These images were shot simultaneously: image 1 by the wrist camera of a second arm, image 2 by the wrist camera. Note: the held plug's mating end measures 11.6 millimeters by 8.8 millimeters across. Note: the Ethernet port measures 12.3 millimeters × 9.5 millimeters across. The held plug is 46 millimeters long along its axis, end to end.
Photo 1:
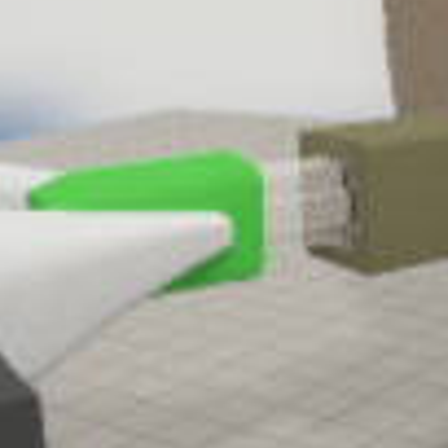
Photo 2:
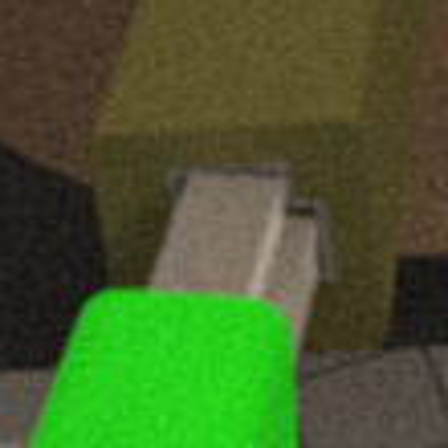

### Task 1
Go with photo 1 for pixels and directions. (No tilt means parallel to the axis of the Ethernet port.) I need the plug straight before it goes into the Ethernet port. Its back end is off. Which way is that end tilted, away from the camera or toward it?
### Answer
Away from the camera.
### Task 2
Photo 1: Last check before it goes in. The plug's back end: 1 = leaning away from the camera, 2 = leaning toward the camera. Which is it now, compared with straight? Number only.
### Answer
1
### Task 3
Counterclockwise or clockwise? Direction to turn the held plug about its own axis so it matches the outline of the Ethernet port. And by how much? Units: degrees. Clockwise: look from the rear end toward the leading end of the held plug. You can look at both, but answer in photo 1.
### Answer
counterclockwise, 5.1°
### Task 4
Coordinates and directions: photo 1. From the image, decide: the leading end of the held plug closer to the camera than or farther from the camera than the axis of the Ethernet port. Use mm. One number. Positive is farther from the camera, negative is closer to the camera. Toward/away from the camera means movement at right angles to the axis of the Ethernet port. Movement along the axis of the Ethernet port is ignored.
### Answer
-0.4
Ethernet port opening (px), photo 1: x=334, y=202
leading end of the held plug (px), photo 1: x=332, y=198
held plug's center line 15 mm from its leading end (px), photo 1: x=245, y=212
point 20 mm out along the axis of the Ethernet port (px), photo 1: x=219, y=223
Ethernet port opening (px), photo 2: x=239, y=244
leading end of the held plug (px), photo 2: x=240, y=239
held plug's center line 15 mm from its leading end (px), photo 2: x=192, y=394
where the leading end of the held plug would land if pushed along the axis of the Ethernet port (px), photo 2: x=241, y=236
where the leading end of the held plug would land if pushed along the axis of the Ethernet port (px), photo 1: x=334, y=198
